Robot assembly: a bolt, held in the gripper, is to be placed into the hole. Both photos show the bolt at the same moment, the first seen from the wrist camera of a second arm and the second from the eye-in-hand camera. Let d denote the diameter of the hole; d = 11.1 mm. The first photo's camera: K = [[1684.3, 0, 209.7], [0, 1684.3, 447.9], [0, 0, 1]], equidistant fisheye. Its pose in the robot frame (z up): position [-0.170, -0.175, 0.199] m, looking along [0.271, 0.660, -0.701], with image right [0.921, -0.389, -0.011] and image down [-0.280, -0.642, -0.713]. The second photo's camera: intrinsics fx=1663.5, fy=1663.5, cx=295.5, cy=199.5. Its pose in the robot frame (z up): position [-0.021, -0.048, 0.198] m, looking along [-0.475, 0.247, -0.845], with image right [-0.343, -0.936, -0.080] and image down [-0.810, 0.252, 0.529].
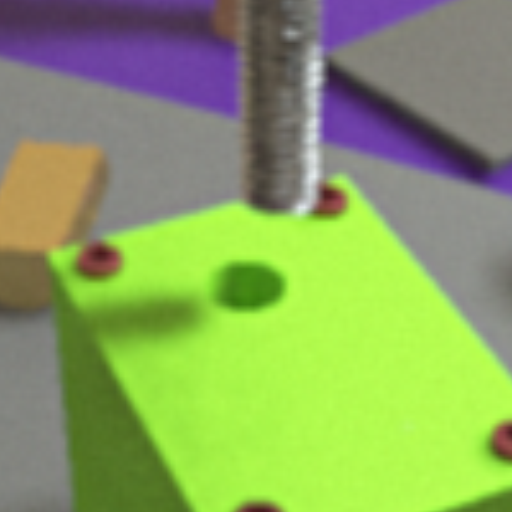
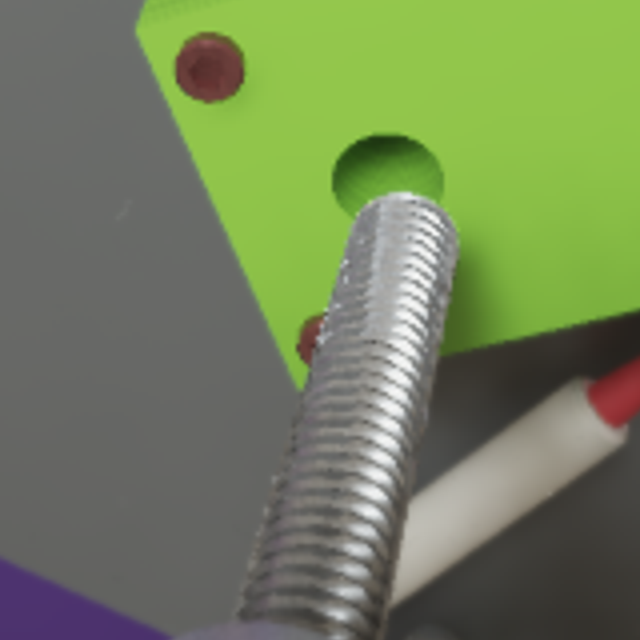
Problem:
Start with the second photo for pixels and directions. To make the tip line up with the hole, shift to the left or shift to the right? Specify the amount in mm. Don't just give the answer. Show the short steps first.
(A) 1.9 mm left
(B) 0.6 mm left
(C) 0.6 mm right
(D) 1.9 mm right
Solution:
Tip at [405, 236], hole at [387, 182]
Gap along the axis ≈ 15.3 mm
Pushed straight in, it lands at [409, 149]
Its miss has a component of 19.9 px to the right
Scale that way ≈ 10.31 px/mm
Offset = 19.9 / 10.31 = 1.9 mm
So: A
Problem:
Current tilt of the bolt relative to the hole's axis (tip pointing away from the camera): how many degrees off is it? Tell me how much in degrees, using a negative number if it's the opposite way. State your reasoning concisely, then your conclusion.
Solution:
Tip at [405, 236]
30 mm back along its center line: [351, 454]
If it were straight, that would be at [395, 459]
The difference has a component of 0.7 px nearer to the camera
At about 10.4 px/mm, that's 0.7 / 10.4 = 0.1 mm
Its tail end leans asin(0.1 / 30) = 0° that way
So: 0
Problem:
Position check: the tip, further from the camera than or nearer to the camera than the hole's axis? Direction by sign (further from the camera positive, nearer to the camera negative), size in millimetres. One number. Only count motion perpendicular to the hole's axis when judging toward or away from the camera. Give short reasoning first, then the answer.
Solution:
The second photo: tip at [405, 236], hole at [387, 182]
The first photo: tip at [277, 199], hole at [246, 285]
Let g be the gap along the axis, d the offset away from the second photo's camera, and s the offset to the right in the second photo
s ≈ 1.9 mm
In the second photo it looks 4.7 mm out along the axis: 0.52 g + 0.85 d - 0.01 s = 4.7
In the first photo it looks 10.8 mm out along the axis: 0.78 g - 0.03 d - 0.63 s = 10.8
Solving: g = 15.2 mm, d = -3.8 mm
So: -3.8
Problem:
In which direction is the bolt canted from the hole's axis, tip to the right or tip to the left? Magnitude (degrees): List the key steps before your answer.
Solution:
Tip at [405, 236]
30 mm back along its center line: [351, 454]
If it were straight, that would be at [395, 459]
The difference has a component of 44.4 px to the left
At about 13.61 px/mm, that's 44.4 / 13.61 = 3.3 mm
Its tail end leans asin(3.3 / 30) = 6° that way, so its tip points to the right
So: 6 degrees right
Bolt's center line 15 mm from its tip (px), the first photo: [278, 92]
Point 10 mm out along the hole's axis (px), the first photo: [246, 225]
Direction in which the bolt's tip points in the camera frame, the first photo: [0.01, 0.79, 0.62]
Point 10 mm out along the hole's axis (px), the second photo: [384, 238]
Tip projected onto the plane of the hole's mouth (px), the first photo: [276, 294]
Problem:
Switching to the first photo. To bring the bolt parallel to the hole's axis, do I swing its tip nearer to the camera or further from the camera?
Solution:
Further
